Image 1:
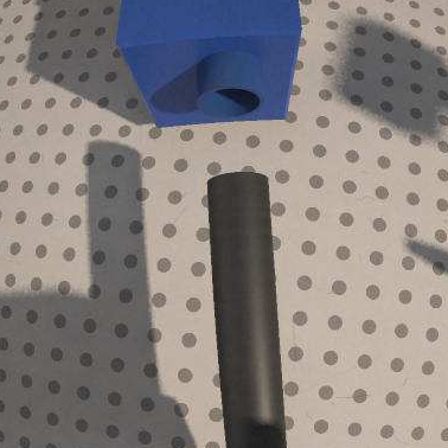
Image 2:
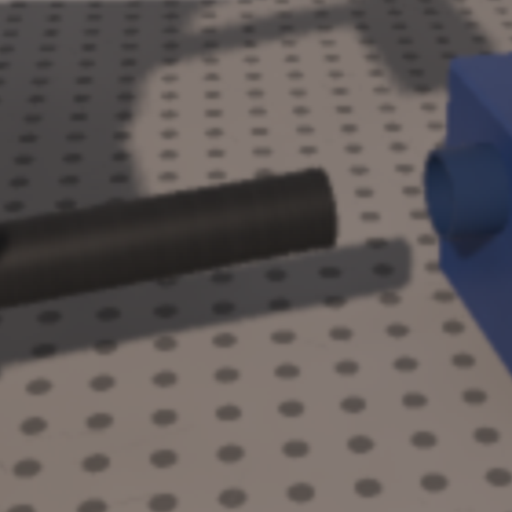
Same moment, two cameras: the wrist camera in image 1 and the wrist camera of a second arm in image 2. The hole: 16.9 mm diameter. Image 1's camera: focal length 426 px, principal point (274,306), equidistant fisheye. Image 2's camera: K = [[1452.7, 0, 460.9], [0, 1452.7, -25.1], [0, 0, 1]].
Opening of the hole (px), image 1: (230,103)
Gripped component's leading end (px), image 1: (237,181)
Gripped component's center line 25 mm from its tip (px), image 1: (243,274)
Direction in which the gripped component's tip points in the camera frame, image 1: [-0.07, -1.00, -0.01]
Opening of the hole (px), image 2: (438,194)
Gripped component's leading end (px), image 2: (326,206)
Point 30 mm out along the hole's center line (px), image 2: (300,213)
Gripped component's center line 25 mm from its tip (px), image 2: (204,228)
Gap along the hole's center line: 25.0 mm
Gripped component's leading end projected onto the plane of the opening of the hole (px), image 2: (440,191)
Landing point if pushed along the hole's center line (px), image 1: (234,100)

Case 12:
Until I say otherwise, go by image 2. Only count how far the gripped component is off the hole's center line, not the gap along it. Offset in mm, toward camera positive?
1.8 mm

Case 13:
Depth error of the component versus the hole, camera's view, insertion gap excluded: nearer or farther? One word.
nearer

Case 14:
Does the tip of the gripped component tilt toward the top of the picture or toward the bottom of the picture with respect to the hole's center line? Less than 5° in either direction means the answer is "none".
none

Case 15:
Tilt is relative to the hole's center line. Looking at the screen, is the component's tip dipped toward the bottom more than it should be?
No

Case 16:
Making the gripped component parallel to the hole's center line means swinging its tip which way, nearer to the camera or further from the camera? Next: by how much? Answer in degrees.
1° further

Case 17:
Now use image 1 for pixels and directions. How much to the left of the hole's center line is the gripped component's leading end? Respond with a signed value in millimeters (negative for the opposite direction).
-1.1
